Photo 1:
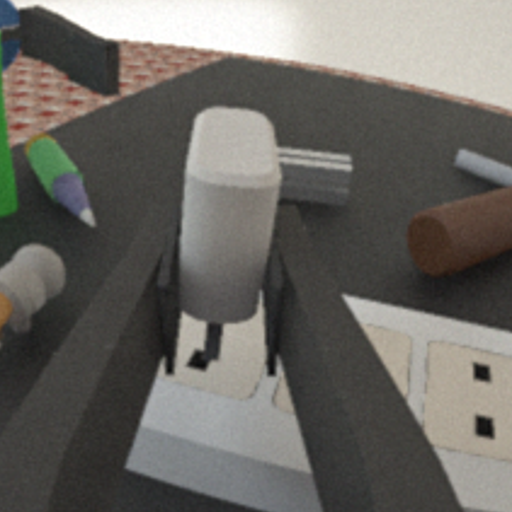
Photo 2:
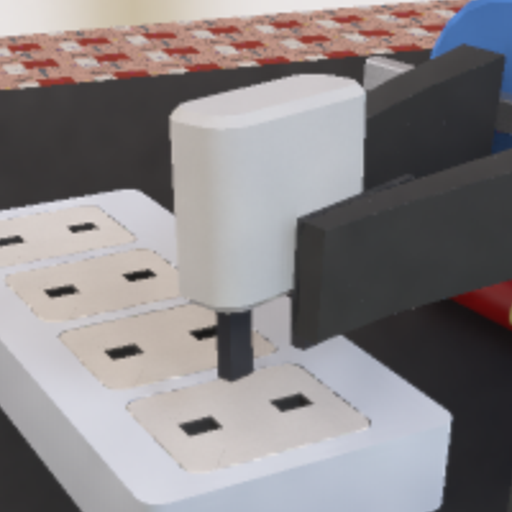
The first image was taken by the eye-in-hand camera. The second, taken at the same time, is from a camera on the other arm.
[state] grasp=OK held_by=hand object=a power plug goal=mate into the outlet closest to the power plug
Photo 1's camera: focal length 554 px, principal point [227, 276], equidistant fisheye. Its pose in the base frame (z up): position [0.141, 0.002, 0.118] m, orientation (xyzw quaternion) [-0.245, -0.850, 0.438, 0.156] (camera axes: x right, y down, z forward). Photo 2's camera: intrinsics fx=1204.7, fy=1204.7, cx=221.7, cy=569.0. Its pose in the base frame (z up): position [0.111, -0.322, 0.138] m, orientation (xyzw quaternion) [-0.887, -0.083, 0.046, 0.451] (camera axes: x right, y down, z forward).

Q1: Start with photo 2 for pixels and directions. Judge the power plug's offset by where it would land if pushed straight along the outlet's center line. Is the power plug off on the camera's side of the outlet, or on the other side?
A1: the other side

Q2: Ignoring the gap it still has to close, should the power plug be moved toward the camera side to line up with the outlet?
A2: Yes

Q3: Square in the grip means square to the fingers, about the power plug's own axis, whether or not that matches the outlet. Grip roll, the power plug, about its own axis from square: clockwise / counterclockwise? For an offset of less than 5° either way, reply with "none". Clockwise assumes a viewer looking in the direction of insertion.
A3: none

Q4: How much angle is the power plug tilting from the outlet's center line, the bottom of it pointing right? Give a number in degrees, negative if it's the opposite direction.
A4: 1

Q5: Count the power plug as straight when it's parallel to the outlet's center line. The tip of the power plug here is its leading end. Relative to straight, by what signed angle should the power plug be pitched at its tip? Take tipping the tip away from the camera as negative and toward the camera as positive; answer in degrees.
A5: -3°

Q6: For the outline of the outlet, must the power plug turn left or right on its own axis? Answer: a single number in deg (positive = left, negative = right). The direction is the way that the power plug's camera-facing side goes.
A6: 17

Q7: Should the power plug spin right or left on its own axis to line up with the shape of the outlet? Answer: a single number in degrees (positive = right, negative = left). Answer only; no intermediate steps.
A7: -17
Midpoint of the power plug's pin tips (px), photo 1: [212, 325]
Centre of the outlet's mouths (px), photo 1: [213, 335]
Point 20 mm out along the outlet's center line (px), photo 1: [215, 278]
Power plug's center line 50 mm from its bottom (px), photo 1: [233, 151]
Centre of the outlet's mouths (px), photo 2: [246, 414]
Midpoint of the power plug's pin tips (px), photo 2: [272, 360]
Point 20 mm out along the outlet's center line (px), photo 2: [247, 327]
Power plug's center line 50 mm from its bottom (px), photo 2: [270, 113]
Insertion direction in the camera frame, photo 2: [0.01, 0.81, 0.59]
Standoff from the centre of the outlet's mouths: 10.0 mm
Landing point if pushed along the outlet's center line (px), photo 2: [271, 402]
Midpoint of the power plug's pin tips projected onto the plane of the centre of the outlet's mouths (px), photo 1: [211, 352]

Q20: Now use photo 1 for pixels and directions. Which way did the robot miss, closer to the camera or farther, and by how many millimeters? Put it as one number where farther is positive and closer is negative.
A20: -7.4 mm

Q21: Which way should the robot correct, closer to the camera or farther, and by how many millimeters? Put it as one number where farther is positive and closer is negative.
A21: +7.4 mm
